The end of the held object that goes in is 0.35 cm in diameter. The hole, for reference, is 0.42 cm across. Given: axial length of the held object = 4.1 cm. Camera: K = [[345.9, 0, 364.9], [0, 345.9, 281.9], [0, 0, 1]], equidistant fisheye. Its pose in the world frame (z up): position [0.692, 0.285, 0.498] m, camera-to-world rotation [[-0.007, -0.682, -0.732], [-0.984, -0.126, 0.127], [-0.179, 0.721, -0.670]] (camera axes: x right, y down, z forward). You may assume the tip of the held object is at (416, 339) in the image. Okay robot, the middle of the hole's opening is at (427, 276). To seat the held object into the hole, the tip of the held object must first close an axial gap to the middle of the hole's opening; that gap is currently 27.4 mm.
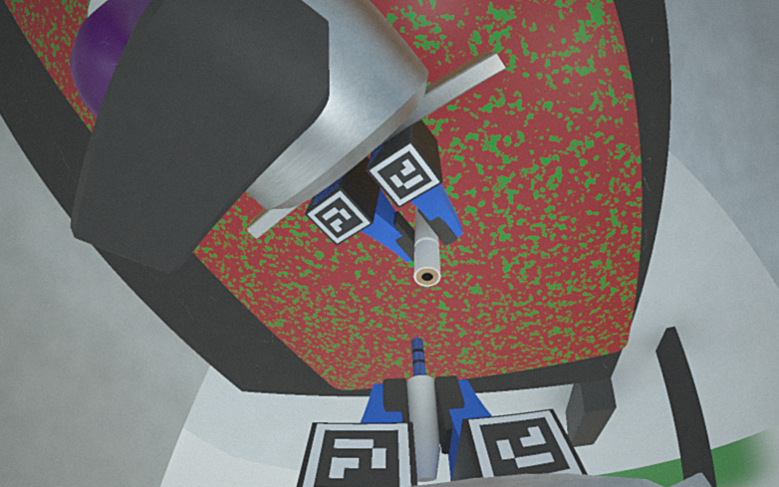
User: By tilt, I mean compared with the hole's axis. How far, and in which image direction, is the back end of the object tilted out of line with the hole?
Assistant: 5.5° to the right

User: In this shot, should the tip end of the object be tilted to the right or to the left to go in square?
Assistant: It should be tilted to the right.

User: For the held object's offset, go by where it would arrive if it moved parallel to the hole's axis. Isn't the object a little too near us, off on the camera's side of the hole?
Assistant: Yes

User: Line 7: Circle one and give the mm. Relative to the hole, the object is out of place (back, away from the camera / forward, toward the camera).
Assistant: Forward, toward the camera, 1 mm

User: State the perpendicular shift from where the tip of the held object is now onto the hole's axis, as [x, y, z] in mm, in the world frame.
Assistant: [-0.6, -3.1, -0.2]

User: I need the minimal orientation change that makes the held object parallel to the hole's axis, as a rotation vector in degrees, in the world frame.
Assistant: [-6, 0, 0]

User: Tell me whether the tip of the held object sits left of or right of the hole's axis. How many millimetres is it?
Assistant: Left, 3 mm

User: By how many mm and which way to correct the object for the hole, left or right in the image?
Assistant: 3 mm right

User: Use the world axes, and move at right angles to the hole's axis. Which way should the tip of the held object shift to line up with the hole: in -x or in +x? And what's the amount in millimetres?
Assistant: -x, 1 mm

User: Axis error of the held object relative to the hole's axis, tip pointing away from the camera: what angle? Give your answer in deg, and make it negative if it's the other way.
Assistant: -0.9
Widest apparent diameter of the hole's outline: 12 px
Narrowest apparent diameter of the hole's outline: 9 px
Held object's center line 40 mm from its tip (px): (426, 477)
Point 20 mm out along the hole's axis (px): (427, 322)
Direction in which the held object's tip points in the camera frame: [0.02, -0.71, 0.71]
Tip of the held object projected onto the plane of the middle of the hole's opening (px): (418, 274)
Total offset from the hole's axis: 3 mm
